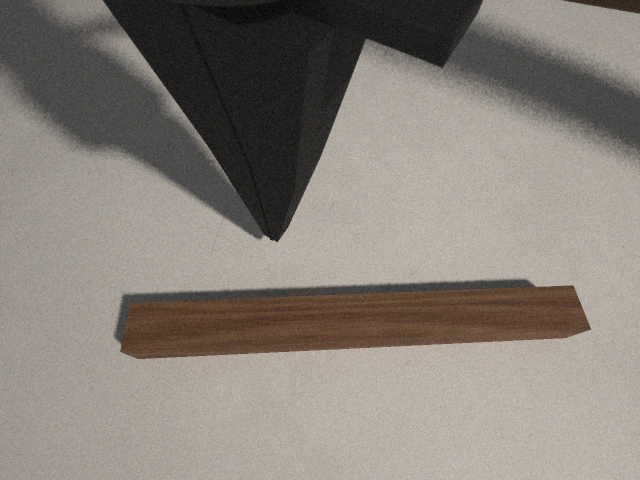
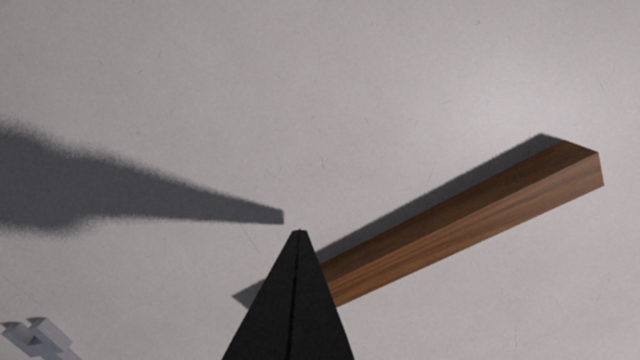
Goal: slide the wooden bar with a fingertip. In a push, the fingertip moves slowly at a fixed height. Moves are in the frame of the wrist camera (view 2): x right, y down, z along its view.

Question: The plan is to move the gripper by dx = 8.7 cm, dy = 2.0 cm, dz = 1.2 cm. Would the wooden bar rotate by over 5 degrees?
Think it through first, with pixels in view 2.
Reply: The push goes from [300, 235] to [444, 263].
In view 2, it goes mostly right.
The center of mass is at [398, 251]. Projected to the push's height, it's at [400, 257].
The push's line passes through the center of mass.
Pushing right, through the center of mass, slides it with almost no turn.
Answer: No

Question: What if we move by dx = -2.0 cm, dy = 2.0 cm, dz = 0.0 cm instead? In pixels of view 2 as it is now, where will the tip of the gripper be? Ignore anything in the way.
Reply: [265, 271]

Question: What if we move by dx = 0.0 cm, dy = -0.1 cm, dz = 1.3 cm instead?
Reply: [301, 228]

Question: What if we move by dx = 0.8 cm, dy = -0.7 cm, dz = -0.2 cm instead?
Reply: [314, 223]

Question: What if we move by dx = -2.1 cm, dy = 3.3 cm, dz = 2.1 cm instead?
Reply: [269, 279]
